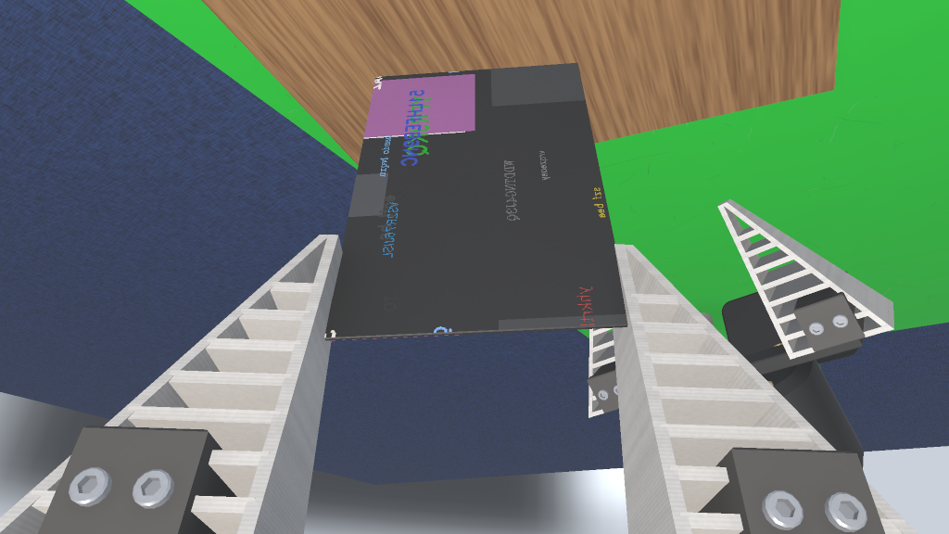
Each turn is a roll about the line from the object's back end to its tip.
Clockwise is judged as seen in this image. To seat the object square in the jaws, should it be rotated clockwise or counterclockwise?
clockwise
